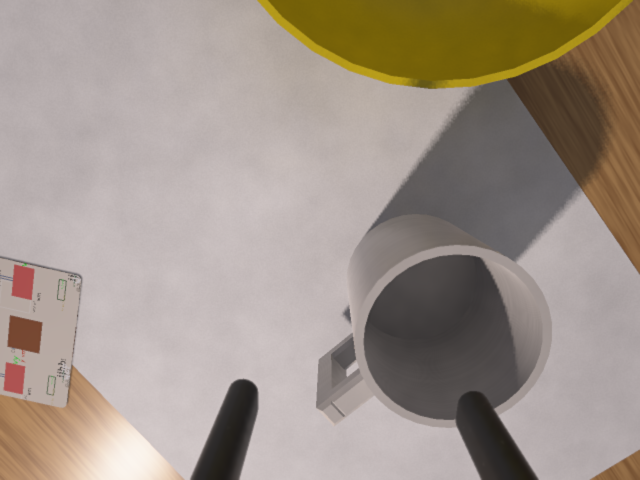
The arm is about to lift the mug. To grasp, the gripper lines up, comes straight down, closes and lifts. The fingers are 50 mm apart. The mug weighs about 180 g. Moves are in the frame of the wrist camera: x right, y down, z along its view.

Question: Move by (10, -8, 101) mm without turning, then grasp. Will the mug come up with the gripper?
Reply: Yes.

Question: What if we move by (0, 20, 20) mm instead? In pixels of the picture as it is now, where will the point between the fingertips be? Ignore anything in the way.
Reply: (351, 443)

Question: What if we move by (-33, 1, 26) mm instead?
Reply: (244, 374)
